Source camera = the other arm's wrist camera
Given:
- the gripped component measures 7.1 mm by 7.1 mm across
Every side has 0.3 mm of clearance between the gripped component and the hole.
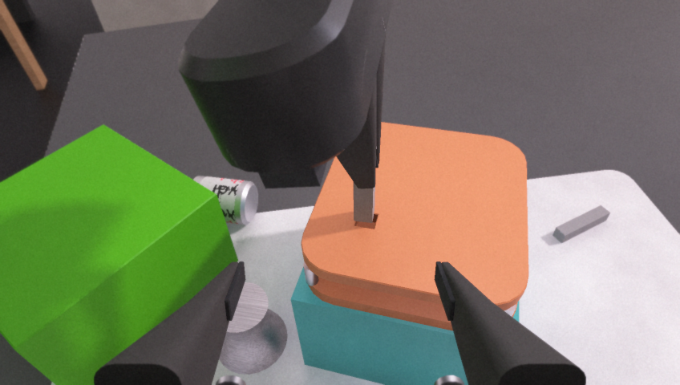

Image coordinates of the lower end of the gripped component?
(364, 215)
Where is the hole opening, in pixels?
(366, 219)
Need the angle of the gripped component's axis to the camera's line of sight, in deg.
42°
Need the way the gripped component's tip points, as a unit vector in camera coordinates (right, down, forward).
[0.03, 0.70, 0.71]
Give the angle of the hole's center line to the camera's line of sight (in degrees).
41°
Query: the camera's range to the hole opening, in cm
17.9 cm
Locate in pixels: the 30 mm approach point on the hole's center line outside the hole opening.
(366, 161)
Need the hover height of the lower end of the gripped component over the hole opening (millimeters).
1.4 mm
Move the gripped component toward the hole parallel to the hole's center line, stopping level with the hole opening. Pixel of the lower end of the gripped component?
(364, 218)
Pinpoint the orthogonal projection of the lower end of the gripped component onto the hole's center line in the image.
(366, 217)
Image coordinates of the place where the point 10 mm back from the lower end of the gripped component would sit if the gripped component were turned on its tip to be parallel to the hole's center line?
(364, 197)
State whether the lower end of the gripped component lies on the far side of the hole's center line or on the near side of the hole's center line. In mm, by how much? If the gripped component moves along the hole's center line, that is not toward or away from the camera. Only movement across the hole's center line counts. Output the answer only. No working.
far side, 0.8 mm
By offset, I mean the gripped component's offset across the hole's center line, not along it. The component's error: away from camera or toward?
Away from the camera.
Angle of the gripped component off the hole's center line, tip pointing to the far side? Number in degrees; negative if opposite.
0
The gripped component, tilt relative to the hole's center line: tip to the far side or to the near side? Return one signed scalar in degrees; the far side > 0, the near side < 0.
0
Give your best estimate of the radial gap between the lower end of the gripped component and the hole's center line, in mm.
1.1 mm
